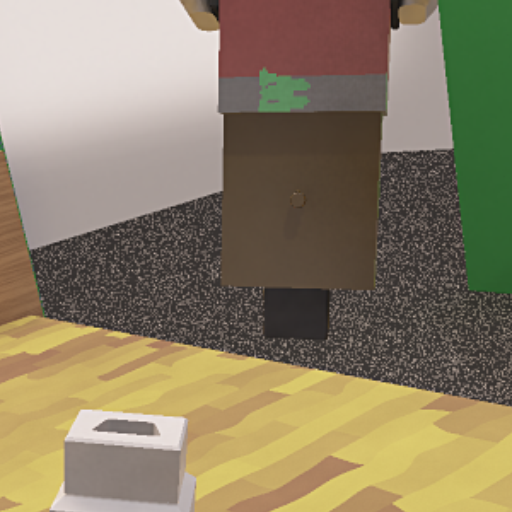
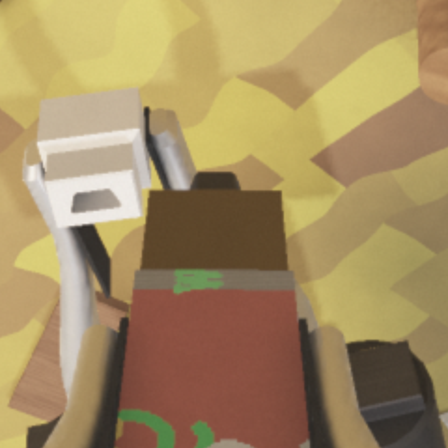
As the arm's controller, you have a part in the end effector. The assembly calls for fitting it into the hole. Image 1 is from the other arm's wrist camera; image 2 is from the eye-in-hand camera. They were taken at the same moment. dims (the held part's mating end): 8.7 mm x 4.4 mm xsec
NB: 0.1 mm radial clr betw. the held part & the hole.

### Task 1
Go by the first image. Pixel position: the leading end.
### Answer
(296, 336)
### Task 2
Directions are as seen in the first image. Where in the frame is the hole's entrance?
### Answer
(128, 427)
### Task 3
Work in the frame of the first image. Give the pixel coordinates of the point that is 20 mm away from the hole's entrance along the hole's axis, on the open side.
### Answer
(133, 278)
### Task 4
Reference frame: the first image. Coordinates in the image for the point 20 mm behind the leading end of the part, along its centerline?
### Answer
(301, 186)
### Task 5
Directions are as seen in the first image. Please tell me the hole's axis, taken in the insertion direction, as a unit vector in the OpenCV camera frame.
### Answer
[-0.05, 0.94, 0.33]
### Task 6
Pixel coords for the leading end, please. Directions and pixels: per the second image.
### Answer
(215, 183)
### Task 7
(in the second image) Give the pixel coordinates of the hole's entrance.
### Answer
(94, 200)
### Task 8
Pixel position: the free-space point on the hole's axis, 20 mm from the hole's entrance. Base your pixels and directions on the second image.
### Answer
(92, 284)
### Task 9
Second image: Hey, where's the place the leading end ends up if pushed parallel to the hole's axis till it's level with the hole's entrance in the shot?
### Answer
(210, 139)
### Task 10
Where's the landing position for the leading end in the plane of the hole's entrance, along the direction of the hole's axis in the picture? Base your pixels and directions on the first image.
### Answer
(289, 413)
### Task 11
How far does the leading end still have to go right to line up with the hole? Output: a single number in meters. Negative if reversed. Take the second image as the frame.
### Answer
-0.0198
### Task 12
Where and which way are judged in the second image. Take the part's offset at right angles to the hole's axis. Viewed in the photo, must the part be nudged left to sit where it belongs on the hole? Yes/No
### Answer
Yes
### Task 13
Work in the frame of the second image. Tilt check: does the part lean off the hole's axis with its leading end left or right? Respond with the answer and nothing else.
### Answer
Right
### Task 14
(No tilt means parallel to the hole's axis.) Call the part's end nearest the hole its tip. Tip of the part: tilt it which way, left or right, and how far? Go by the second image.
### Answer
4° to the left
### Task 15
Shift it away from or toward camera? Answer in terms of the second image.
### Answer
Away
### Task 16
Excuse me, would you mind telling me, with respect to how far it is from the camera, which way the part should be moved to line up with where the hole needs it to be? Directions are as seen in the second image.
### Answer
Farther from the camera
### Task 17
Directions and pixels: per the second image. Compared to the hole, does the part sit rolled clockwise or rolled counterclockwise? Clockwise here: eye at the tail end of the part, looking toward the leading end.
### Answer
Clockwise
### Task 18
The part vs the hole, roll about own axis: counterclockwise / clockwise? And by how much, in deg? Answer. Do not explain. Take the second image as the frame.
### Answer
8° clockwise
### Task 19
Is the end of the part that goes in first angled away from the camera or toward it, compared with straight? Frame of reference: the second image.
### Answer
away
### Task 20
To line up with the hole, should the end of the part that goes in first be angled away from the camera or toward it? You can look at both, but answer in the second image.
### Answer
toward
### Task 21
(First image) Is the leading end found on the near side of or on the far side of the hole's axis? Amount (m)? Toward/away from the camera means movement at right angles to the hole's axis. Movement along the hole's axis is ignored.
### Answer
0.0088 m to the far side
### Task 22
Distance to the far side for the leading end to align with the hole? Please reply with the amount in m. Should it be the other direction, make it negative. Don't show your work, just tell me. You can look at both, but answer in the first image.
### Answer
-0.0088
